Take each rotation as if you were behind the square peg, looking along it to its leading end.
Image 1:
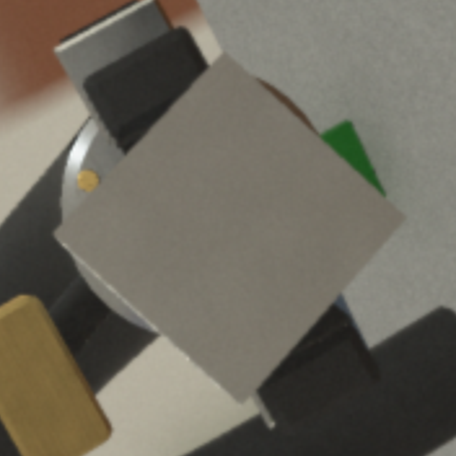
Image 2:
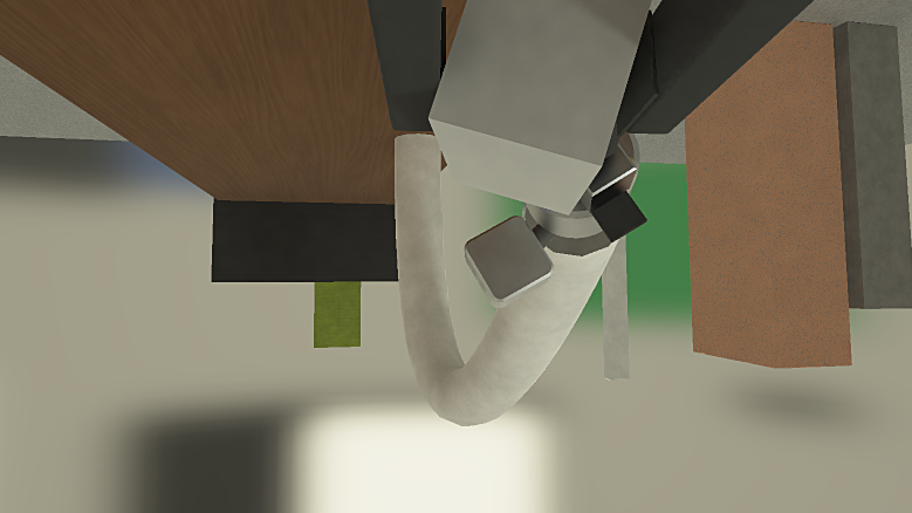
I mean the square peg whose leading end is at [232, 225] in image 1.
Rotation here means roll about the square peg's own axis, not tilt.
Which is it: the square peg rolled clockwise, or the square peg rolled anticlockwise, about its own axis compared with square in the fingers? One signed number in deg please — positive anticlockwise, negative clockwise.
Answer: -17
